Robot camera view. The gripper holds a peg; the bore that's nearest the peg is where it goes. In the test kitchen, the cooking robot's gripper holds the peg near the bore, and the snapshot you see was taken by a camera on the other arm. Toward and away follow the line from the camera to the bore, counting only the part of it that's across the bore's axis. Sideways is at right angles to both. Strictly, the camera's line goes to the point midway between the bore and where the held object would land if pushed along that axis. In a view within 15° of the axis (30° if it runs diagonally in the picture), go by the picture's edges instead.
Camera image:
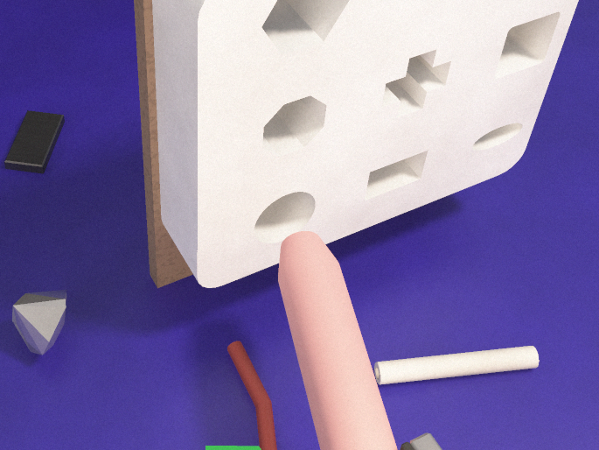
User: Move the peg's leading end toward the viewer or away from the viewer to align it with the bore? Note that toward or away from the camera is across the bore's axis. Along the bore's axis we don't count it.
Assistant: toward
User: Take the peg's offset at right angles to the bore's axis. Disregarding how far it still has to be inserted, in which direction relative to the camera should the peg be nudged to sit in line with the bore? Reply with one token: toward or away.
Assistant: toward
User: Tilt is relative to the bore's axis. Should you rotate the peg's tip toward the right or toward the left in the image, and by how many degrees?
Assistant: Toward the left, 16°
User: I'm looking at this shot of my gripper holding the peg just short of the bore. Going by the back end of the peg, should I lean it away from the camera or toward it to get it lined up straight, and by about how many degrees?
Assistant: Away from the camera, 8°
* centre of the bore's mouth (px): (285, 218)
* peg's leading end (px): (300, 244)
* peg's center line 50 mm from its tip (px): (337, 376)
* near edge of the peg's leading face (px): (293, 233)
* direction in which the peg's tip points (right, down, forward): [-0.15, -0.70, 0.70]
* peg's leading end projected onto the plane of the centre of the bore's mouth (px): (284, 222)
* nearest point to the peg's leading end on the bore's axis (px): (301, 240)
